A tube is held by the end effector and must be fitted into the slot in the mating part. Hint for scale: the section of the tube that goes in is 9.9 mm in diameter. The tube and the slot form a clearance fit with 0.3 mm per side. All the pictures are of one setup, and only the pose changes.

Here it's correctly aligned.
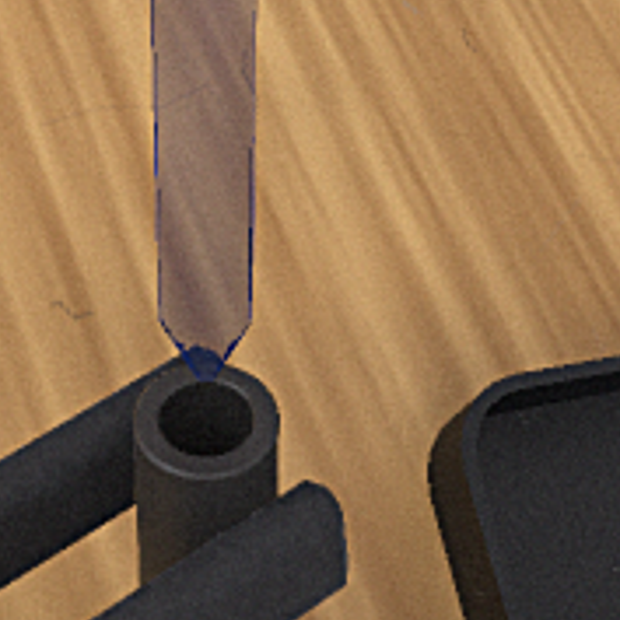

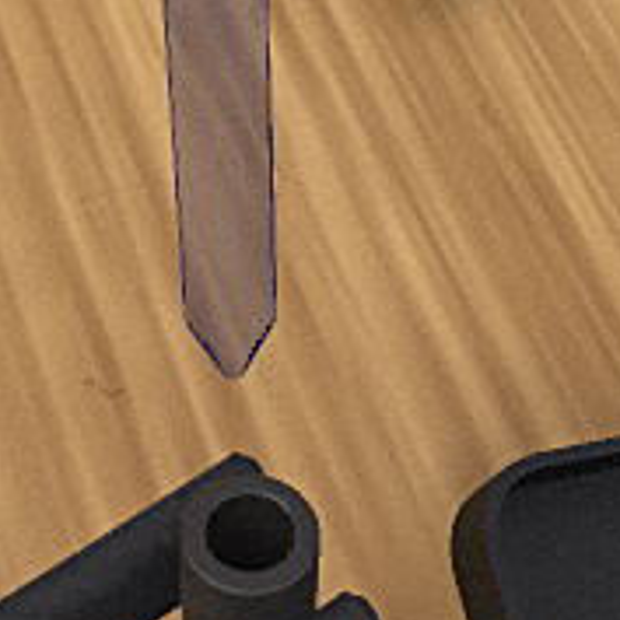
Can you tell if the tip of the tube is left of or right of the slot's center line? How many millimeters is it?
2.1 mm left
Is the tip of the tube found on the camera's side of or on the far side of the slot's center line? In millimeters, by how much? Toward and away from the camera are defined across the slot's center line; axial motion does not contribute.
1.1 mm to the far side
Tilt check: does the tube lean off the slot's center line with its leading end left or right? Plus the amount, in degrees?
2.2° right
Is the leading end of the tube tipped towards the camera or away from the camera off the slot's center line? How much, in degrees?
0.2° away
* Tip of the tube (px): (233, 371)
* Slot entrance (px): (250, 530)

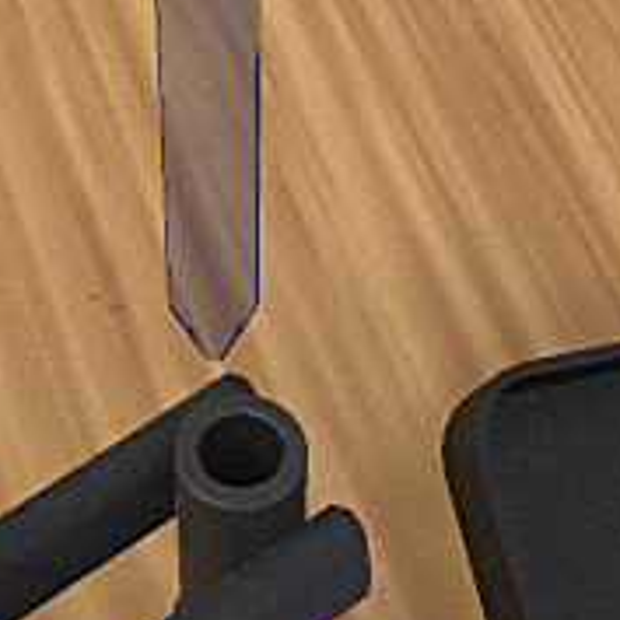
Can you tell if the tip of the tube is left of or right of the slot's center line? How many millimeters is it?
2.9 mm left
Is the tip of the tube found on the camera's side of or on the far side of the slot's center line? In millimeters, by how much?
4.7 mm to the camera's side
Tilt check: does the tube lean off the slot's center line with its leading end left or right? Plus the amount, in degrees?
0.0°
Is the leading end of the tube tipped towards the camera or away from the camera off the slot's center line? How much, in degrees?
1.4° towards
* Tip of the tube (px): (214, 352)
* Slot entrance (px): (240, 447)

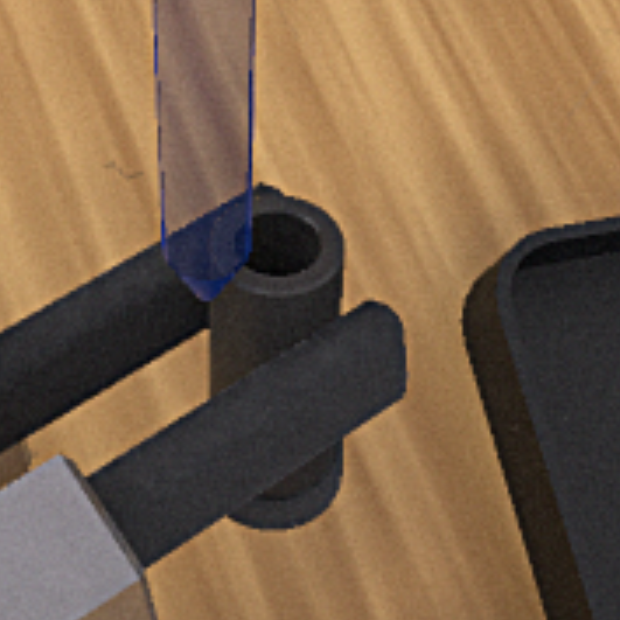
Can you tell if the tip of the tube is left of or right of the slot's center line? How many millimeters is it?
8.1 mm left
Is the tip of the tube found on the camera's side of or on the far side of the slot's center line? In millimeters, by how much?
8.3 mm to the camera's side
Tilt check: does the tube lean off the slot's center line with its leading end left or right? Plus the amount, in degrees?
0.1° left
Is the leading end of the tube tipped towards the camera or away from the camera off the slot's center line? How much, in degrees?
6.9° away
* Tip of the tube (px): (206, 291)
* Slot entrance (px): (276, 241)

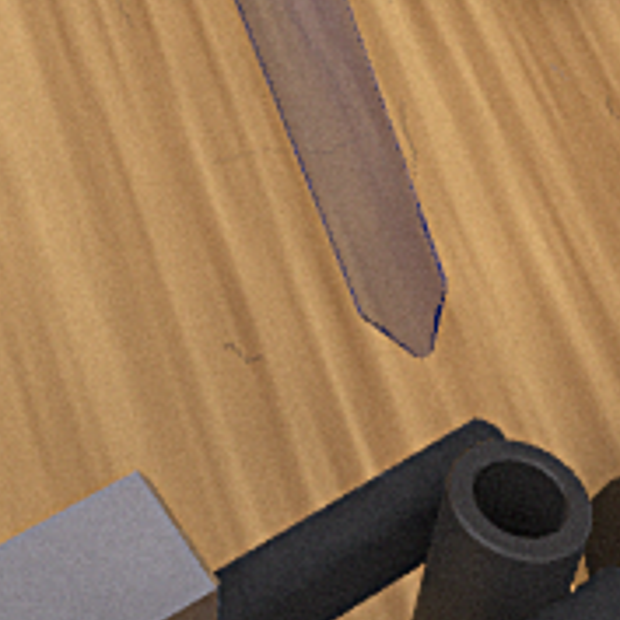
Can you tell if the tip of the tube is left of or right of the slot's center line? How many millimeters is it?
14.1 mm left
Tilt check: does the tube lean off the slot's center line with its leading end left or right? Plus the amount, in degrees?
22.7° right
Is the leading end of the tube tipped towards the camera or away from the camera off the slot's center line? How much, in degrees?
8.8° away
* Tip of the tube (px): (422, 349)
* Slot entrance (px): (520, 495)

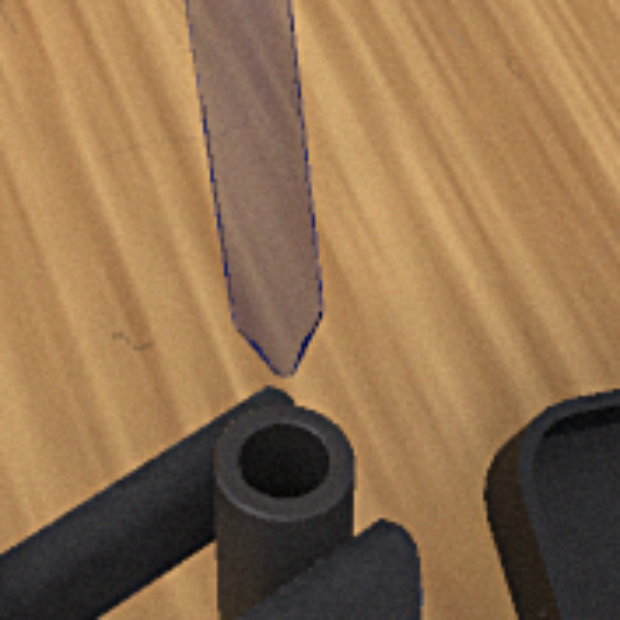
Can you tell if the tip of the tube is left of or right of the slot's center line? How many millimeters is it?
0.1 mm right
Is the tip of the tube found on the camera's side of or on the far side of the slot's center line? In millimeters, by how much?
1.6 mm to the camera's side
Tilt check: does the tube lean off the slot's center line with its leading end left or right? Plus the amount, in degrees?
5.1° right
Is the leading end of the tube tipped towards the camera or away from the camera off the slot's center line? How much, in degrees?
0.3° away
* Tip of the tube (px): (284, 369)
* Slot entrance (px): (284, 458)

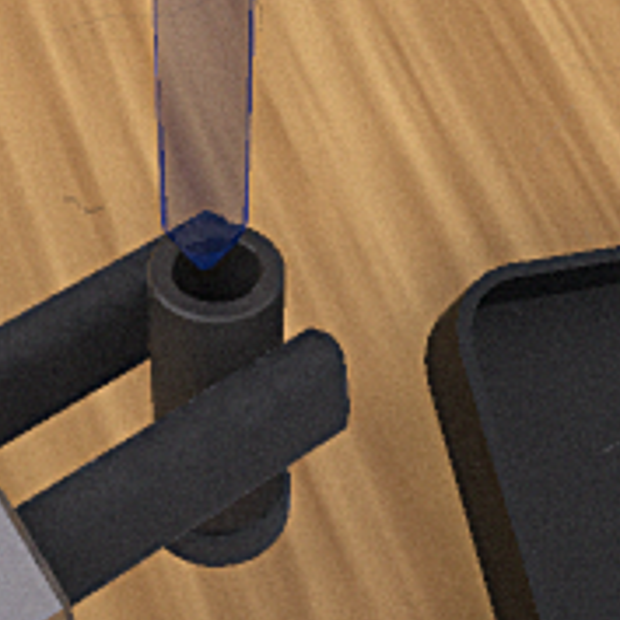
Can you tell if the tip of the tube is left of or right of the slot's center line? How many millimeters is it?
1.4 mm left
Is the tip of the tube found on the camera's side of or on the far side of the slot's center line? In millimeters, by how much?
0.7 mm to the camera's side
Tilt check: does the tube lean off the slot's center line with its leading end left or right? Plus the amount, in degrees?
0.2° left
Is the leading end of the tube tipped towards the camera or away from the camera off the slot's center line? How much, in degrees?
12.6° away
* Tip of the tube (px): (204, 260)
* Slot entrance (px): (216, 267)

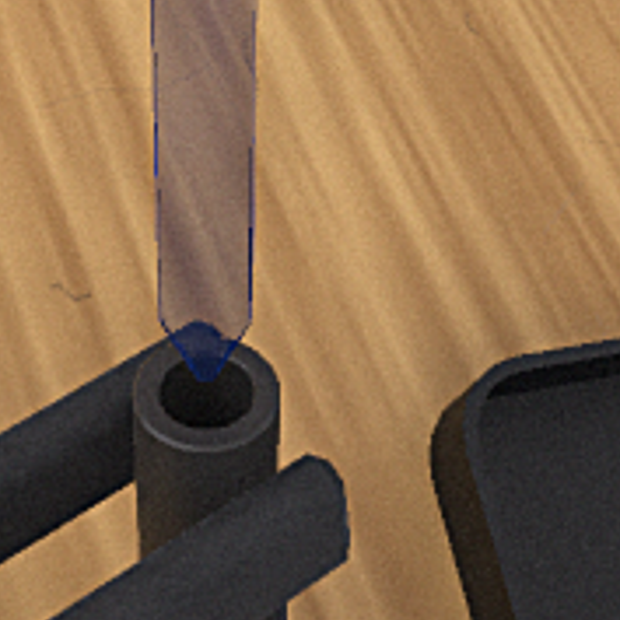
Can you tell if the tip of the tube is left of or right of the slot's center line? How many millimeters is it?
0.0 mm
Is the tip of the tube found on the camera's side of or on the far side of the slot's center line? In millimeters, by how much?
0.2 mm to the camera's side
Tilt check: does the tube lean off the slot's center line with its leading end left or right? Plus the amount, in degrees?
0.0°
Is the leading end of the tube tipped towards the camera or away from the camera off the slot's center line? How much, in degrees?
0.0°
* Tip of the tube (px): (205, 372)
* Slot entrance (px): (206, 389)
